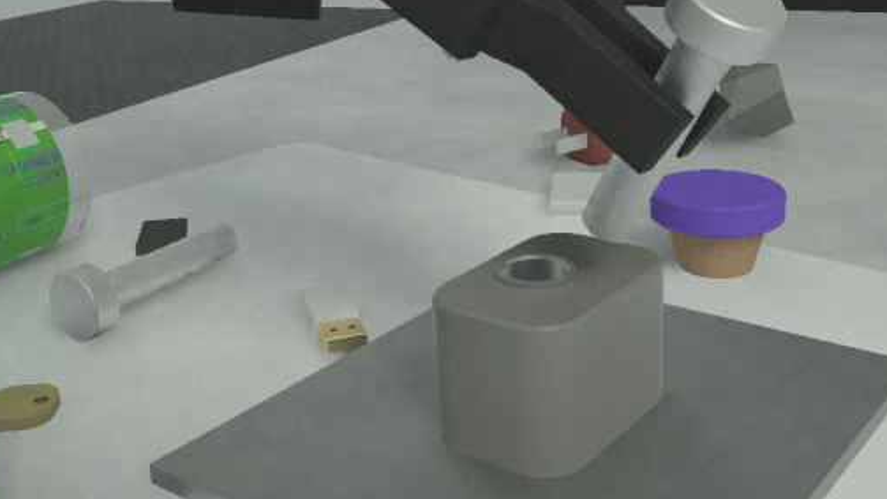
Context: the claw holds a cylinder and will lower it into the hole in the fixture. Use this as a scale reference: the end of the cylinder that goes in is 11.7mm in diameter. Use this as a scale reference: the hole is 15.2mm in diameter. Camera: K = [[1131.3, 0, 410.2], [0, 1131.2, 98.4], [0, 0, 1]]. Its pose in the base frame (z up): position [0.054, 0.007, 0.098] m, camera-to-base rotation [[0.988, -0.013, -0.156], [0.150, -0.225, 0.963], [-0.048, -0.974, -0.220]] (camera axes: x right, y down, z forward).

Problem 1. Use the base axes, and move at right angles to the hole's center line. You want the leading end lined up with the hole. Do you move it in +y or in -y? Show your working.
Move right ≈ -16.1 mm, along [1.00, 0.02, 0.00]
Move away from the camera ≈ 3.8 mm, along [-0.02, 1.00, 0.00]
y: -16.1 × 0.02 + 3.8 × 1.0 = 3.5 mm
So: +y

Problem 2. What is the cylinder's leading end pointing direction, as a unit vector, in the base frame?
[-0.37, 0.40, -0.84]

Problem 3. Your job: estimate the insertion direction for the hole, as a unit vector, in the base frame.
[0.00, 0.00, -1.00]

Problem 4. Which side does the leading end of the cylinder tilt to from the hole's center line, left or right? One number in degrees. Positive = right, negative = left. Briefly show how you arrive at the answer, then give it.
Leading end at (603,226)
50 mm back along its center line: (695,64)
If it were straight, that would be at (600,12)
The difference has a component of 86.9 px right
At about 4.8 px/mm, that's 86.9 / 4.8 = 18.1 mm
Its tail end leans asin(18.1 / 50) = 21° that way, so its leading end points left
So: -21

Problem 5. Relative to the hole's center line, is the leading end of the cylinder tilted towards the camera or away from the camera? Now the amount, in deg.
26° away

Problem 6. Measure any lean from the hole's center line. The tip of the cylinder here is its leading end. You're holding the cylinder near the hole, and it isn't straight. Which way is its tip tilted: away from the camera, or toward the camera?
away

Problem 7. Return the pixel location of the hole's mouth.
(534,268)

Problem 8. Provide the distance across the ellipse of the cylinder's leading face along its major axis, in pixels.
38

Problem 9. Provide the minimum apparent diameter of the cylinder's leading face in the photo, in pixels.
24

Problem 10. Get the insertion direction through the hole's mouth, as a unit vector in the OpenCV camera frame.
[0.05, 0.97, 0.22]

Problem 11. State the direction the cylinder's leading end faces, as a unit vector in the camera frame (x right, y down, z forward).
[-0.27, 0.73, 0.63]

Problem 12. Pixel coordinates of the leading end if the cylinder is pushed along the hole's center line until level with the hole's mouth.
(603,274)

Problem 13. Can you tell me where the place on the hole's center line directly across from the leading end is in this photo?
(533,221)

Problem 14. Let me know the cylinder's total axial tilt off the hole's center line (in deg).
33
